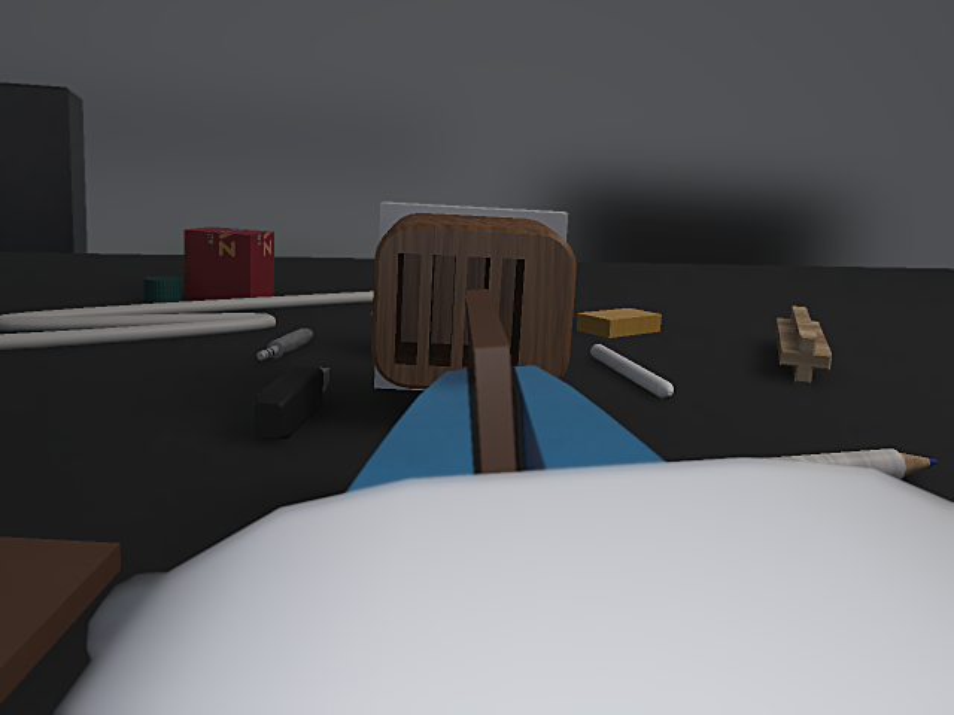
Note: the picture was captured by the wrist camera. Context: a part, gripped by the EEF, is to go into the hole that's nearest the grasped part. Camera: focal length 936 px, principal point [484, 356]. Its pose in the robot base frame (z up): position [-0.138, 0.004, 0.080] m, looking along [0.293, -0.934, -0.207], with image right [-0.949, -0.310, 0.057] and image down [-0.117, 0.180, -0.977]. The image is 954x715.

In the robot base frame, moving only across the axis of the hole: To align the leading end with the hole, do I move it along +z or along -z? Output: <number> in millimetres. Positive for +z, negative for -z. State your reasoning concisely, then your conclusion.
Move right ≈ 0.1 mm, along [-0.94, -0.34, 0.06]
Move toward the bottom of the picture ≈ -2.0 mm, along [-0.05, -0.02, -1.00]
z: 0.1 × 0.06 + -2.0 × -1.0 = 2.0 mm
Answer: 2.0
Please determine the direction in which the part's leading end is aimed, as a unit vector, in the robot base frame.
[0.34, -0.94, -0.04]
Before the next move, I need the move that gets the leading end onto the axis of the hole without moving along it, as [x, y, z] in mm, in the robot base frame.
[0.0, 0.0, 2.0]
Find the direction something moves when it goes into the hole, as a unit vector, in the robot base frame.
[0.34, -0.94, 0.00]
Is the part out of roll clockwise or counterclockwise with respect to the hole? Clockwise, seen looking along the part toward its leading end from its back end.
counterclockwise
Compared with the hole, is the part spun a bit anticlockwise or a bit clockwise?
anticlockwise
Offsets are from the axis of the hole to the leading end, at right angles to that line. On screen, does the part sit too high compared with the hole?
No
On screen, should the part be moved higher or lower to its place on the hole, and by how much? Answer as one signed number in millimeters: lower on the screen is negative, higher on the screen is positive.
+2.0 mm
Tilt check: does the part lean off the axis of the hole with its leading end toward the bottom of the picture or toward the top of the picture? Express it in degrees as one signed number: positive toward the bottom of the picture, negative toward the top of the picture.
2
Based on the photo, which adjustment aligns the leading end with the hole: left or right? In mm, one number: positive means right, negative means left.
0.1
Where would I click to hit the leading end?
[480, 354]
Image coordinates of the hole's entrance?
[476, 313]
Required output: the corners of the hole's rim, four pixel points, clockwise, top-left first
[467, 256], [490, 257], [484, 368], [461, 367]
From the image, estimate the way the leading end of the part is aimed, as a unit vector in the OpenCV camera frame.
[-0.03, -0.17, 0.99]
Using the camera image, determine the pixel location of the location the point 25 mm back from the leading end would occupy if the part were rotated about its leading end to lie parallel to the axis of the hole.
[483, 379]
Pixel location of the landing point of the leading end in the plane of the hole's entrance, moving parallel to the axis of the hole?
[475, 320]
